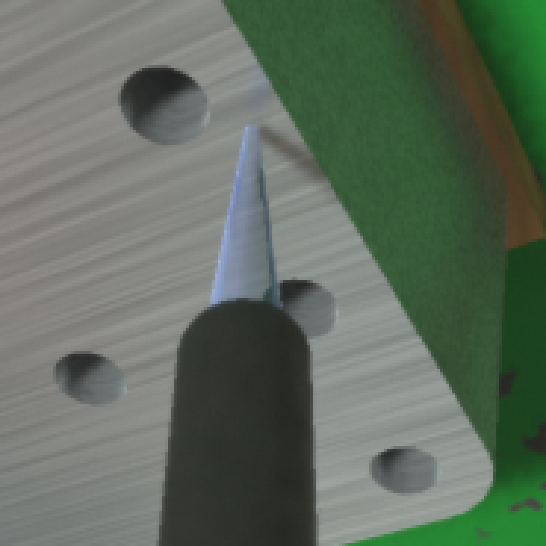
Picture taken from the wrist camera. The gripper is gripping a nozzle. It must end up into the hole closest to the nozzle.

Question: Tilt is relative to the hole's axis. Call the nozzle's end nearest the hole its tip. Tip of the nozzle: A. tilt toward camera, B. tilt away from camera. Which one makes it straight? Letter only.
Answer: A
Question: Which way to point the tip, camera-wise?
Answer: Toward the camera.
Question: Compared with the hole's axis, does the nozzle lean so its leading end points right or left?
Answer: left
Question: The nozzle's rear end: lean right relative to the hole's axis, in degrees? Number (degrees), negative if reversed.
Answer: 2
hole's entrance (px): (164, 106)
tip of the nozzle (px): (251, 130)
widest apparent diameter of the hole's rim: 92 px
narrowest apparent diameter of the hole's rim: 76 px
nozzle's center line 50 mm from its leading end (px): (244, 352)
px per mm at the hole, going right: 9.5
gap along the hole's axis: 1.6 mm
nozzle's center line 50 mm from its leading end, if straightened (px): (185, 495)
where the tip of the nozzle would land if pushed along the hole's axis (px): (253, 120)
